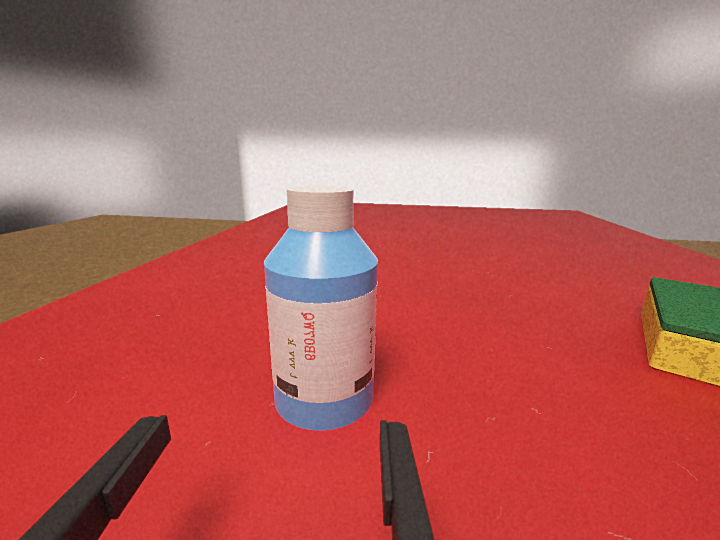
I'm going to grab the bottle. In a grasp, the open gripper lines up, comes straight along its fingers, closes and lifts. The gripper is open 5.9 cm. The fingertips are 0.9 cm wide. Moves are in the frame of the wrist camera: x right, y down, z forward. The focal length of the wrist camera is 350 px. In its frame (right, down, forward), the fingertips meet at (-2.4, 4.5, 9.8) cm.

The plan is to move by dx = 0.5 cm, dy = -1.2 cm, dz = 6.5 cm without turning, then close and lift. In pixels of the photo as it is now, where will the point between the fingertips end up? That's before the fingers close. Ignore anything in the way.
(320, 339)

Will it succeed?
Yes
